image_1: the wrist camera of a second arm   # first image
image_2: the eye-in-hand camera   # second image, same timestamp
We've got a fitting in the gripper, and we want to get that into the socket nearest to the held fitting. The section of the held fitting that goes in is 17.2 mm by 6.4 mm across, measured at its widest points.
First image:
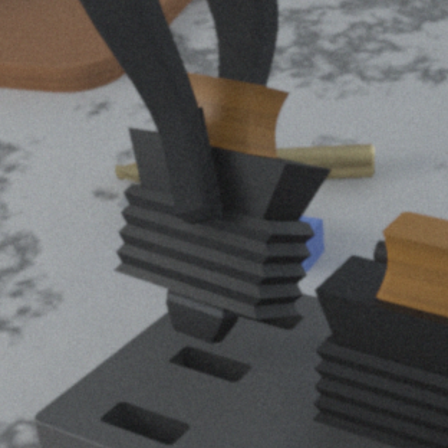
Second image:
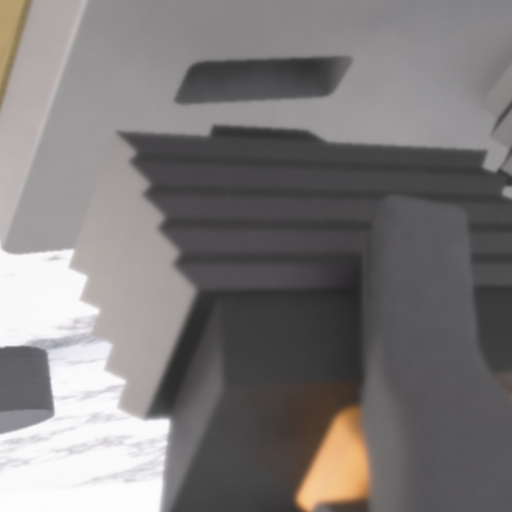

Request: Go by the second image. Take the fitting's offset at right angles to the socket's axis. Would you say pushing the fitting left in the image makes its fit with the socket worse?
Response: Yes
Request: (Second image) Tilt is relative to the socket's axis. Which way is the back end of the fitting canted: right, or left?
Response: It's canted right.
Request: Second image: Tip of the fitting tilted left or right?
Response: Left
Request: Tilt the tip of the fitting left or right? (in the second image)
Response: Right
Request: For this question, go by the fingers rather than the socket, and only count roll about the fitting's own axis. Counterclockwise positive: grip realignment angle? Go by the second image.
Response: +8°
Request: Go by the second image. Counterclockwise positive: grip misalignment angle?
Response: -8°
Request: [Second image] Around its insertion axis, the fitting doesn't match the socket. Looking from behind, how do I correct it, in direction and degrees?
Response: Counter-clockwise by 8°
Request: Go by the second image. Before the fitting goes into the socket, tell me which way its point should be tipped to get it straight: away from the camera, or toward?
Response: Toward
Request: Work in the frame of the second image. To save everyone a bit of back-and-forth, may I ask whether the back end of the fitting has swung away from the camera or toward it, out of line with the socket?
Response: Toward
